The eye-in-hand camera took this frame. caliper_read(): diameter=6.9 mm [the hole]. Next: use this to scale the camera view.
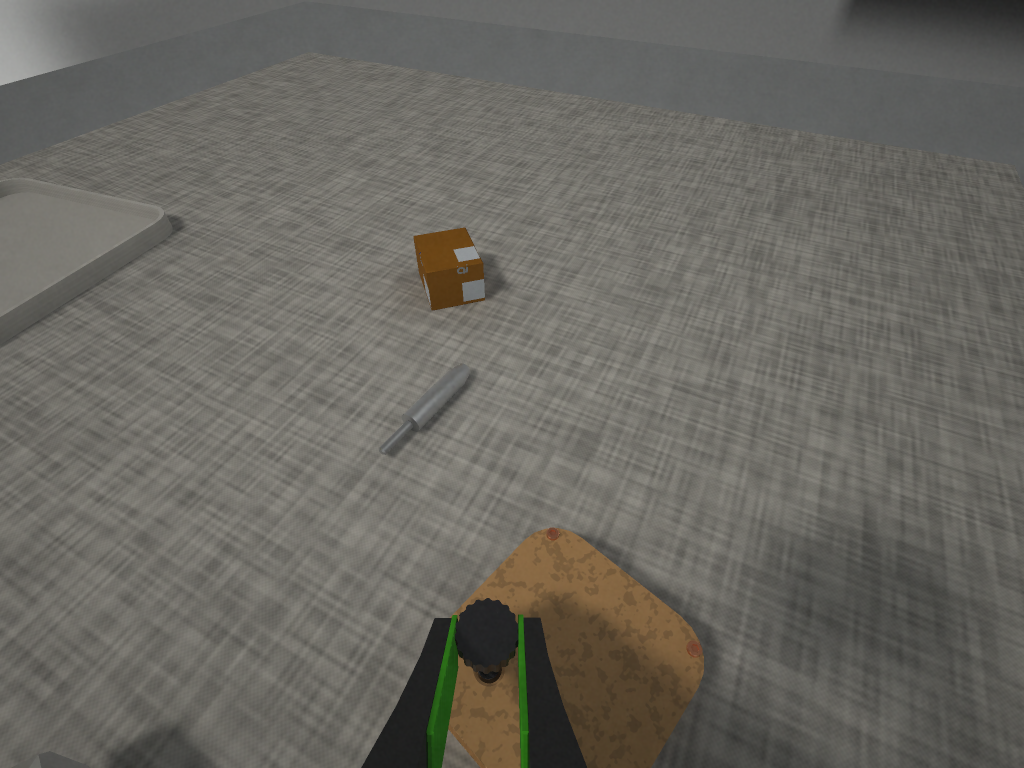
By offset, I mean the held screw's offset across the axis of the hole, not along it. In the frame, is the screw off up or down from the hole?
down
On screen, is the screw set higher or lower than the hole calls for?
lower
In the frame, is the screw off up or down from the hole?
down
